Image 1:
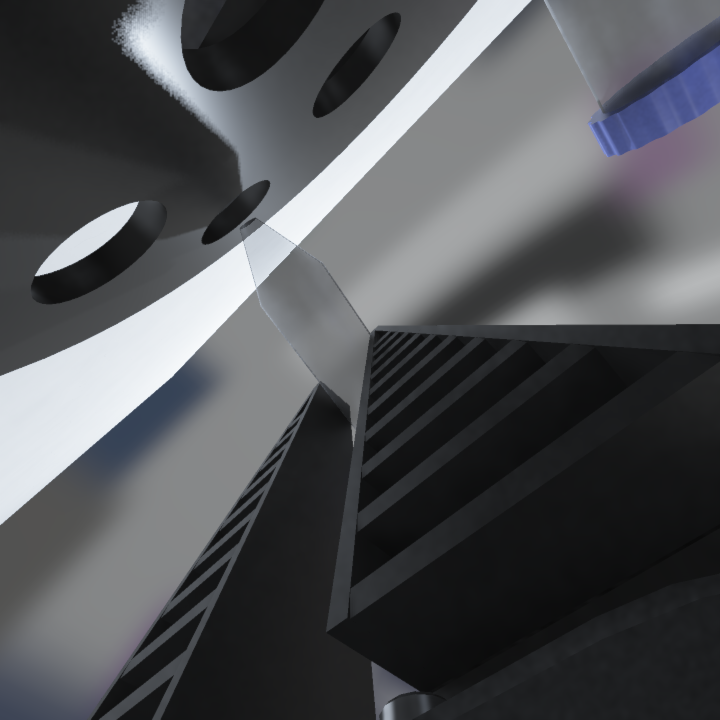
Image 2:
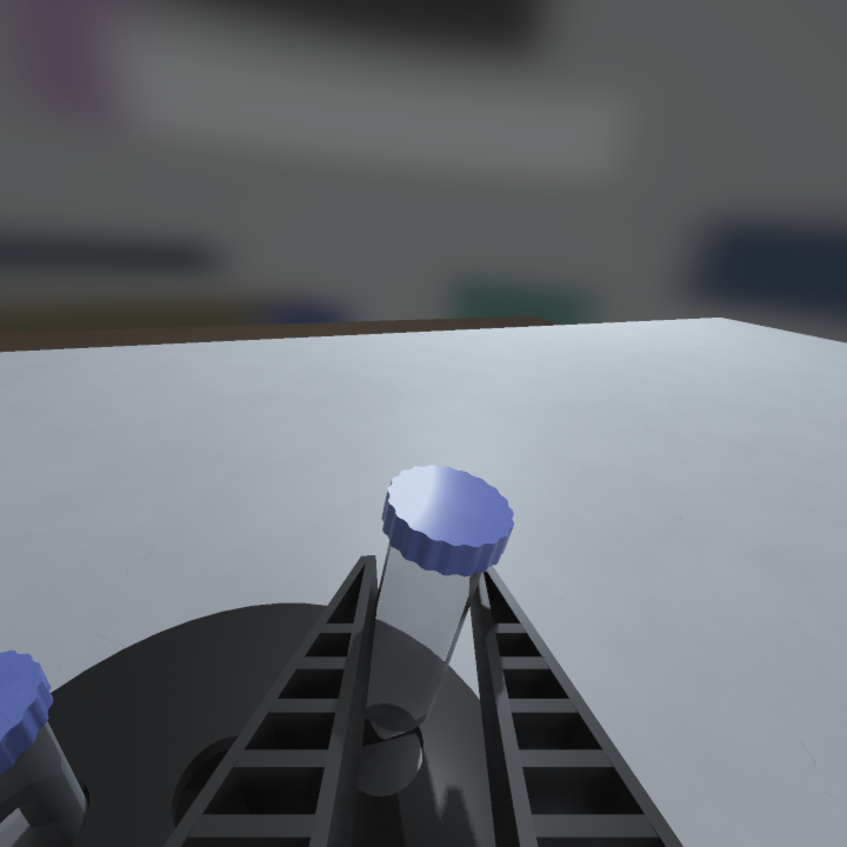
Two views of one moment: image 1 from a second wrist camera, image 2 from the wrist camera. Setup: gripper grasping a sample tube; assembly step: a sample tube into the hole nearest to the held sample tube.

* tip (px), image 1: (247, 223)
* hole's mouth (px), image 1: (236, 213)
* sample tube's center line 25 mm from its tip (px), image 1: (298, 293)
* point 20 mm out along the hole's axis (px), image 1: (285, 267)
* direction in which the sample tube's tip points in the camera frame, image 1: [-0.55, -0.78, -0.29]
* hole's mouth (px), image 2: (383, 745)
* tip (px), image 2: (385, 728)
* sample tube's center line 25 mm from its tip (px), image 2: (398, 680)
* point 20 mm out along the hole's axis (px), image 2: (385, 707)
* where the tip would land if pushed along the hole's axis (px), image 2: (384, 734)
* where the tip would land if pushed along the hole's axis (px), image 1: (239, 214)

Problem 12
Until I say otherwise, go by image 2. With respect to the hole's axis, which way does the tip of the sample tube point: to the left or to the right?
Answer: left

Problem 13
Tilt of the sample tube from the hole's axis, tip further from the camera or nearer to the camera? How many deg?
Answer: 0°

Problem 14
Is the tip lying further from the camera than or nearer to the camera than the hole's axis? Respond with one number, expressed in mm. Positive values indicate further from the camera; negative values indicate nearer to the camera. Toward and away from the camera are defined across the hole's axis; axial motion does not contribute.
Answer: 3

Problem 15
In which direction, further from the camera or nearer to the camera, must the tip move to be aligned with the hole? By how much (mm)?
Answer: nearer, 3 mm
